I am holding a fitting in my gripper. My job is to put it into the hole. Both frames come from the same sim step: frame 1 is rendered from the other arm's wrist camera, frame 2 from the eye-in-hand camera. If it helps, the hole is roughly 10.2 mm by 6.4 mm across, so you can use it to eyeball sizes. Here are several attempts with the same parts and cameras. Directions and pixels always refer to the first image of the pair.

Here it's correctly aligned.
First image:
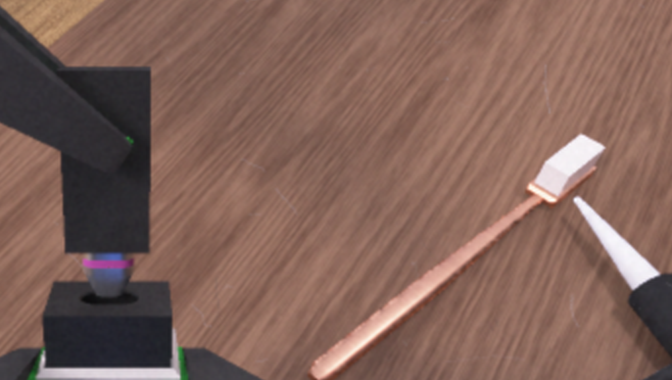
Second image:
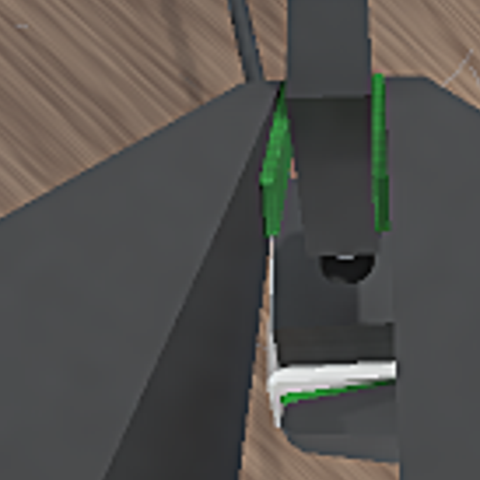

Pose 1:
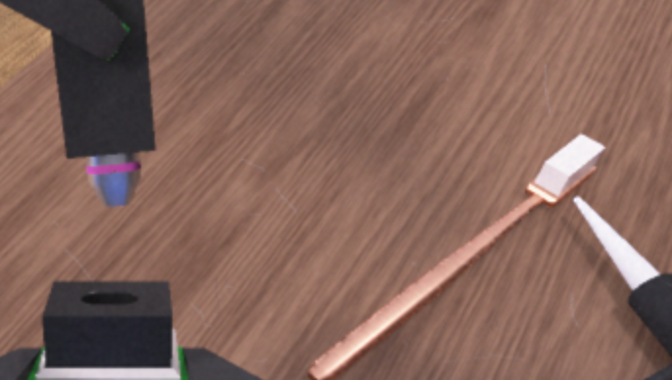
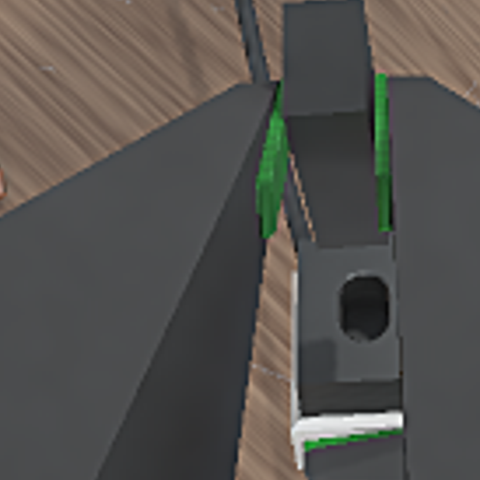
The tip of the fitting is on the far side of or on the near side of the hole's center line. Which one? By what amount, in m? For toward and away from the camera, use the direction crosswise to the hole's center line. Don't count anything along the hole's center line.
0.000 m

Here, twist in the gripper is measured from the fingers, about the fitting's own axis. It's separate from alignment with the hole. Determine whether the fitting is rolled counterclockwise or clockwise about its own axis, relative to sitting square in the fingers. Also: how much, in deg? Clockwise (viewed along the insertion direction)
0°

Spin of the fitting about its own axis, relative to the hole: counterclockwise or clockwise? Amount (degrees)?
0°
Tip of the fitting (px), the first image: [117, 204]
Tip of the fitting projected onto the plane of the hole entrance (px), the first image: [118, 297]

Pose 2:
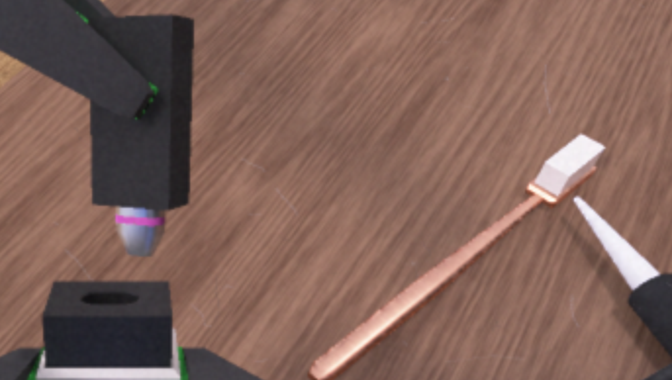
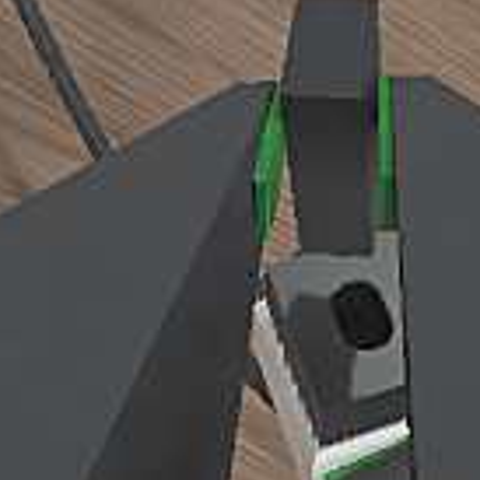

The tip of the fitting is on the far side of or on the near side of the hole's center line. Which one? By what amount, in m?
0.000 m

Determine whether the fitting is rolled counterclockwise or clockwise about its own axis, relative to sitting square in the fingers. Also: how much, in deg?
Clockwise, 7°

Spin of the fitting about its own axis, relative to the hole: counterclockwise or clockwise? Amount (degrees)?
Clockwise, 26°
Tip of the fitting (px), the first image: [140, 254]
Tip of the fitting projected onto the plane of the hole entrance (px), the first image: [140, 297]
